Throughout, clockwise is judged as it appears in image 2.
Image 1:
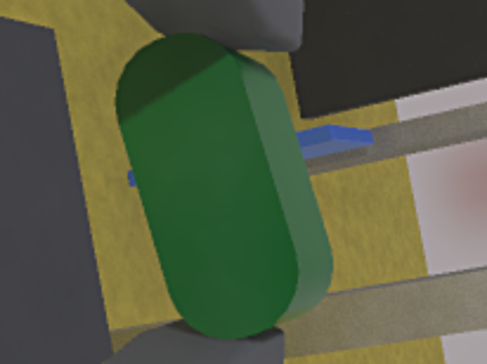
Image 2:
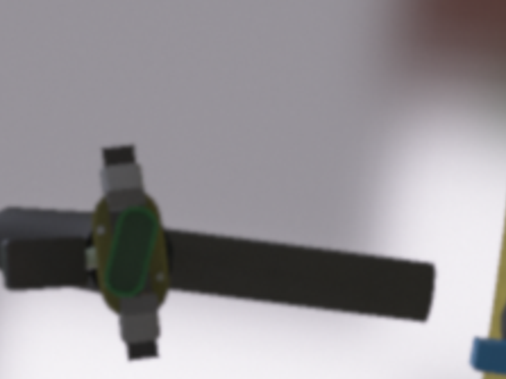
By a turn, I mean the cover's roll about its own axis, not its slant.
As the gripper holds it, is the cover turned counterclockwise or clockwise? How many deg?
Clockwise, 21°
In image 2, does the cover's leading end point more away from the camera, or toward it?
Toward
